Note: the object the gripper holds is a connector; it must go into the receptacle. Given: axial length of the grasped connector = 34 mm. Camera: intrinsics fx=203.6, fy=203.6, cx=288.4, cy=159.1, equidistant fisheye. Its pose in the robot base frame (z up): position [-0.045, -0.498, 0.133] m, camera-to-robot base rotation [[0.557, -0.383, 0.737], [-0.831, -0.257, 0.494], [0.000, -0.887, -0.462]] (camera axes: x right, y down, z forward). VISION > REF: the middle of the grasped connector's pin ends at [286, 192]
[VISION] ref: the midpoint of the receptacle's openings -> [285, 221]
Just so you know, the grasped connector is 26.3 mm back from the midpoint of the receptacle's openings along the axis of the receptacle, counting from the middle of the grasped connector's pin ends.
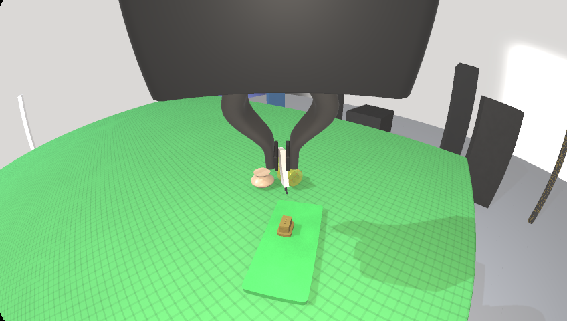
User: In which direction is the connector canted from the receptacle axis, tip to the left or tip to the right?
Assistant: Right
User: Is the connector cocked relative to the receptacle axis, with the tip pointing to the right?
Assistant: Yes
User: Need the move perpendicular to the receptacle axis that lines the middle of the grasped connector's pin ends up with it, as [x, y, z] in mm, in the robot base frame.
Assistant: [-3.3, -1.5, 0.0]
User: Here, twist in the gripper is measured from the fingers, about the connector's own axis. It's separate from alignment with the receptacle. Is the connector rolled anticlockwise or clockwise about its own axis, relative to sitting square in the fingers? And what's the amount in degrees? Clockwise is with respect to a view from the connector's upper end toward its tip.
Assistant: Hard to tell from this view: probably between 5° anticlockwise and 51° anticlockwise. A closer look or another angle would help.
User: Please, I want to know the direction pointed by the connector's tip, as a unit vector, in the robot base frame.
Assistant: [-0.07, -0.16, -0.98]
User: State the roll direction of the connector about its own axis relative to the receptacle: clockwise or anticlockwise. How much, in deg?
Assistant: Hard to tell from this view: somewhere between 13° anticlockwise and 59° anticlockwise. I'd look again from closer, or from another side.
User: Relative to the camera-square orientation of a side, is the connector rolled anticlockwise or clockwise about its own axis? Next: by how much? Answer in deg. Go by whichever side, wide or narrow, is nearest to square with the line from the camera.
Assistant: Can't tell exactly from this view: somewhere between 12° clockwise and 34° anticlockwise. A closer look or another angle would help.
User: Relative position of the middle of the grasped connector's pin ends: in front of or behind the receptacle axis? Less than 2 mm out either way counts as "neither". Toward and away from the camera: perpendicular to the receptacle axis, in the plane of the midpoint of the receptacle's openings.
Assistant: Behind
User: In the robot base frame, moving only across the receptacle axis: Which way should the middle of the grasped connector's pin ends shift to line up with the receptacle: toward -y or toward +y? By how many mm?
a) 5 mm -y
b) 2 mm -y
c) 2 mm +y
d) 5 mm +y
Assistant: b
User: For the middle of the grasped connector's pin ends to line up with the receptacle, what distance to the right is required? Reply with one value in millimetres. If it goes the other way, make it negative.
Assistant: -1
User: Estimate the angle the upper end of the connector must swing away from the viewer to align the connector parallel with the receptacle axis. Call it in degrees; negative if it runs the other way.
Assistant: -9
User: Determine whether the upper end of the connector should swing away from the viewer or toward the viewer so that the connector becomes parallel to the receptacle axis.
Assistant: Toward
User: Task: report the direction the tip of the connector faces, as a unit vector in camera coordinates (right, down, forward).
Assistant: [0.09, 0.94, 0.32]
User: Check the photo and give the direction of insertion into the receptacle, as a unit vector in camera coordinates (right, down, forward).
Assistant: [0.00, 0.89, 0.46]
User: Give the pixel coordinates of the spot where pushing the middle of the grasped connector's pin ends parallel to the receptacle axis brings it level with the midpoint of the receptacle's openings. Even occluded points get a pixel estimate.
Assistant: [286, 218]
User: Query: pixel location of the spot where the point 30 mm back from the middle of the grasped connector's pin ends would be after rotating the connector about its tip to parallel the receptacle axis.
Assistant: [285, 156]
